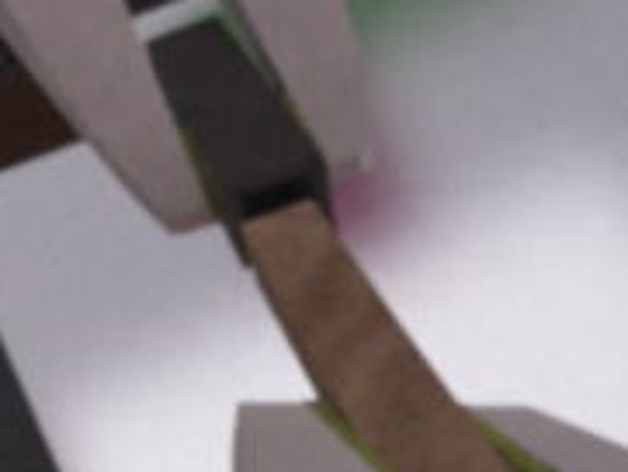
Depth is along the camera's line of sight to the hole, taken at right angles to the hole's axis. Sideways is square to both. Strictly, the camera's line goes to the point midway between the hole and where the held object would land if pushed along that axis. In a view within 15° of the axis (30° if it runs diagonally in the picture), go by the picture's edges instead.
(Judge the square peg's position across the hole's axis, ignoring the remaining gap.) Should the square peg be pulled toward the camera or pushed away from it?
pushed
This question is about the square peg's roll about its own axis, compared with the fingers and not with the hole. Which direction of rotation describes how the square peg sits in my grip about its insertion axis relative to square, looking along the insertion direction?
Counterclockwise
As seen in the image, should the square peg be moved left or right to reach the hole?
Right
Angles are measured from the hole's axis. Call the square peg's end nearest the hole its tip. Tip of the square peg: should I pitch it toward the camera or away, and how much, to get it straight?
Toward, 4°
